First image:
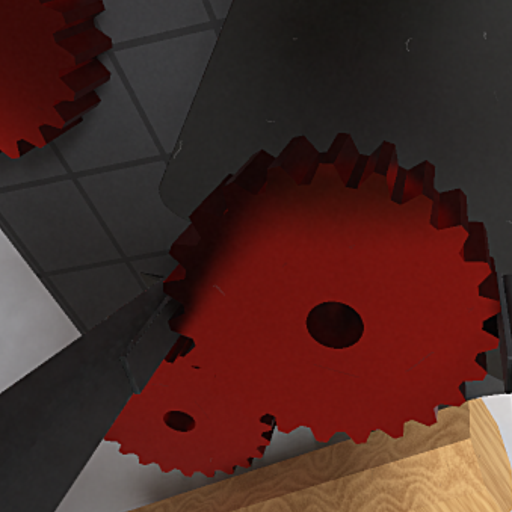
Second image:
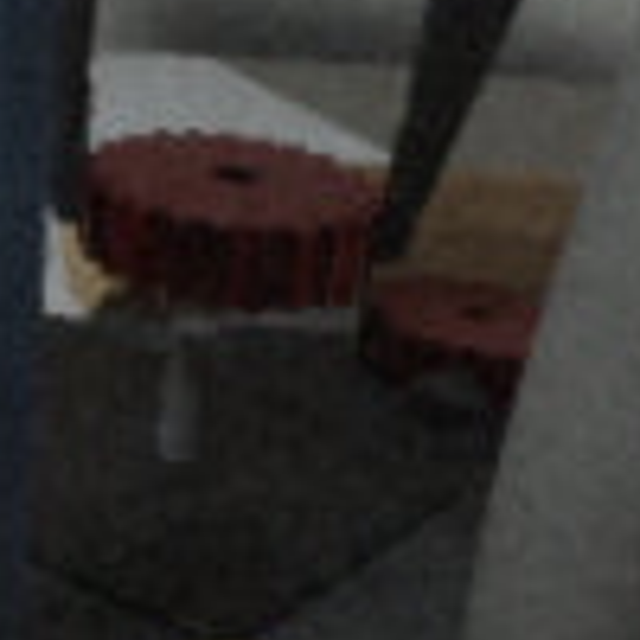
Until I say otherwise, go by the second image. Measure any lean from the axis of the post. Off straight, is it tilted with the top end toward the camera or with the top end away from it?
Top toward

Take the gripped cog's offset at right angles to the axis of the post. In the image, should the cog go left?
Yes

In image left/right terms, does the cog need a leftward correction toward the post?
Yes

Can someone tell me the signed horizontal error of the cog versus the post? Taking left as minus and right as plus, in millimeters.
+3 mm
